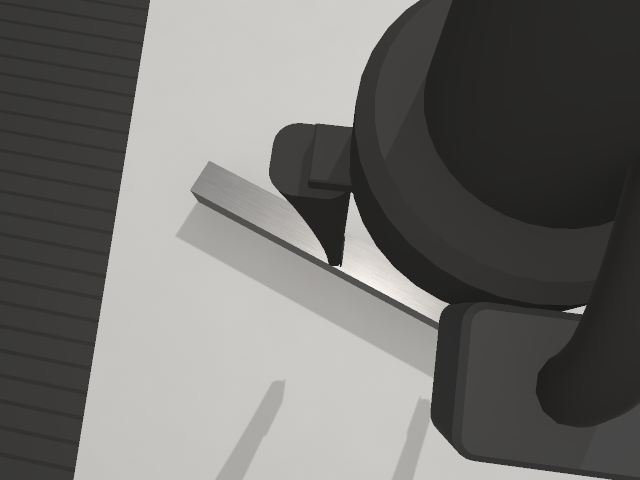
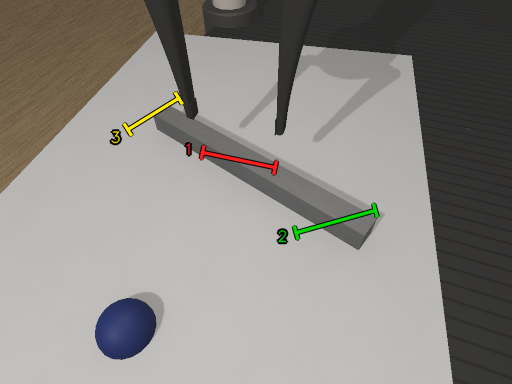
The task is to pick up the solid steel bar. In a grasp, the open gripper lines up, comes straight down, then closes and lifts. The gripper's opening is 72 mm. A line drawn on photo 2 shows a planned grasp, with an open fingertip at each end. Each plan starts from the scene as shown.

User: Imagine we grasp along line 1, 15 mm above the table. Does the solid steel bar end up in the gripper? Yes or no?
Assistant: No

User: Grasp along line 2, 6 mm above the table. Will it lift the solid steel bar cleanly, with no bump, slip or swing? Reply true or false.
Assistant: false
